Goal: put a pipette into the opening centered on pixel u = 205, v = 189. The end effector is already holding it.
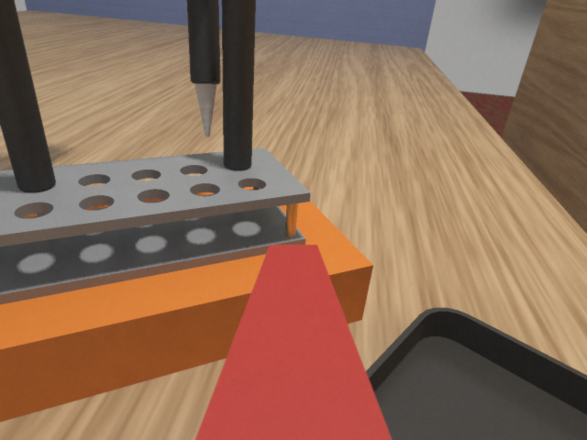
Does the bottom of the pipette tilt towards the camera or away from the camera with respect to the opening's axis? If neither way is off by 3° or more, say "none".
Towards

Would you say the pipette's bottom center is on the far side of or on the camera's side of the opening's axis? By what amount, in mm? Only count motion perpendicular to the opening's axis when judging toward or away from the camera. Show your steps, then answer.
Bottom at (207, 136), opening at (205, 189)
Gap along the axis ≈ 12.2 mm
Pushed straight in, it lands at (208, 161)
Its miss has a component of 28.3 px away from the camera
Scale that way ≈ 0.92 px/mm
Offset = 28.3 / 0.92 = 30.8 mm
So: 30.8 mm to the far side

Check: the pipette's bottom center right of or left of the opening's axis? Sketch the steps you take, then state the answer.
Bottom at (207, 136), opening at (205, 189)
Gap along the axis ≈ 12.2 mm
Pushed straight in, it lands at (208, 161)
Its miss has a component of 4.1 px right
Scale that way ≈ 2.29 px/mm
Offset = 4.1 / 2.29 = 1.8 mm
So: Right

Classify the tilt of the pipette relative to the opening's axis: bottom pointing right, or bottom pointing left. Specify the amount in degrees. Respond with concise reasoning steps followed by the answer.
Bottom at (207, 136)
50 mm back along its center line: (203, 18)
If it were straight, that would be at (203, 17)
The difference has a component of 0.3 px left
At about 2.47 px/mm, that's 0.3 / 2.47 = 0.1 mm
Its top leans asin(0.1 / 50) = 0° that way
So: 0°
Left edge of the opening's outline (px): (189, 189)
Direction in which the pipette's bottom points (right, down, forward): [-0.03, 0.95, 0.31]
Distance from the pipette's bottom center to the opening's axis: 30.7 mm
